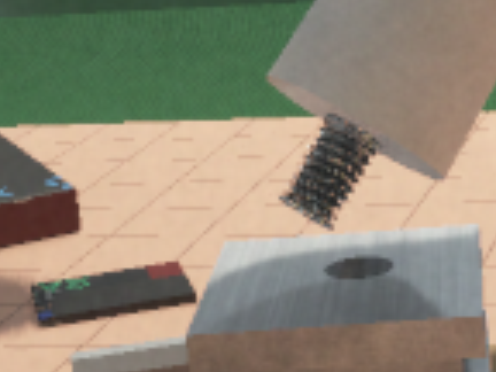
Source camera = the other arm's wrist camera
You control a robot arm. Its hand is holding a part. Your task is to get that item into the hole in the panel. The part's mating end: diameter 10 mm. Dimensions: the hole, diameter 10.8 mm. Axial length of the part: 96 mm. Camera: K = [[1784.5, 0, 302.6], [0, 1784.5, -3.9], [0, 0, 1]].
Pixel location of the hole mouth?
(359, 267)

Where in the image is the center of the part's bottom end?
(304, 215)

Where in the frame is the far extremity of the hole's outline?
(357, 257)

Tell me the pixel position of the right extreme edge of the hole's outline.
(393, 264)

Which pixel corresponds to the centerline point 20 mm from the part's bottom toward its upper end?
(370, 101)

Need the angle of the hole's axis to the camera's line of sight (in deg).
72.3

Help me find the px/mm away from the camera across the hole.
2.0

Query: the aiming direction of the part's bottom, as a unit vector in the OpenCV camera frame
[-0.50, 0.85, -0.15]

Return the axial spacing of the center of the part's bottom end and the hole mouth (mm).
9.9

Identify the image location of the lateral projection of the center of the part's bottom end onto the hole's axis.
(352, 205)

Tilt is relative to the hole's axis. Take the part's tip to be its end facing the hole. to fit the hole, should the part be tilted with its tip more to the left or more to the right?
right

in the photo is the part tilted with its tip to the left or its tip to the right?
left

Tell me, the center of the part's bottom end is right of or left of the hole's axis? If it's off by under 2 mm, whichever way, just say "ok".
left

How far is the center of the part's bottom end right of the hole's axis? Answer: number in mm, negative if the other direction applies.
-7.4

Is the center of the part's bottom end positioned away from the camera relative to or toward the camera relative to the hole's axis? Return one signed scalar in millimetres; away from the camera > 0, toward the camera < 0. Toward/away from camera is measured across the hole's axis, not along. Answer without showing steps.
-2.7

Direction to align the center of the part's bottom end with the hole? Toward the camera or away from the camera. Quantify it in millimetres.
2.7 mm away

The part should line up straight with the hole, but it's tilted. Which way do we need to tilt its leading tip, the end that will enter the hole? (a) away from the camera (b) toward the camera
a

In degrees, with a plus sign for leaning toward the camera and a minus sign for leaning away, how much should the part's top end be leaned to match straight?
+19.5°
